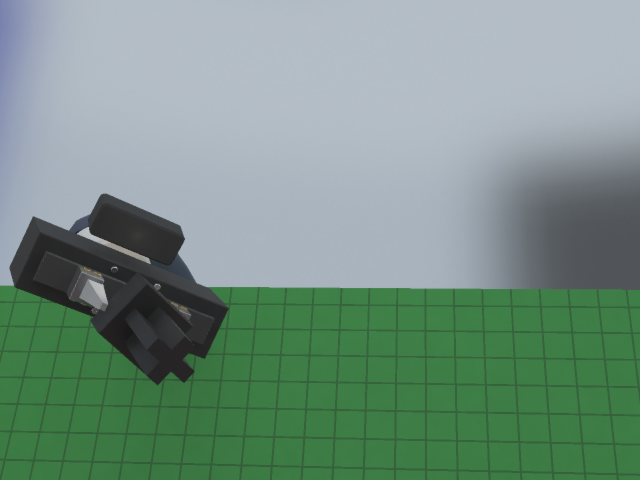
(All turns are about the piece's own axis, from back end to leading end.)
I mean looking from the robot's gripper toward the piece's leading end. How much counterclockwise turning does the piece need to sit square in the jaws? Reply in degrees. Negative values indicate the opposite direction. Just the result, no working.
-21

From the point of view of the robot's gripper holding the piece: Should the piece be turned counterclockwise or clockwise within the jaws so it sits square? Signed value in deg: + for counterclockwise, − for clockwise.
-21

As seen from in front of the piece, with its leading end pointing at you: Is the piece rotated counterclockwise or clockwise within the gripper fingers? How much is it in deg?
Clockwise, 21°

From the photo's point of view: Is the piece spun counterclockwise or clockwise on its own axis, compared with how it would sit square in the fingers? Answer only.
Clockwise
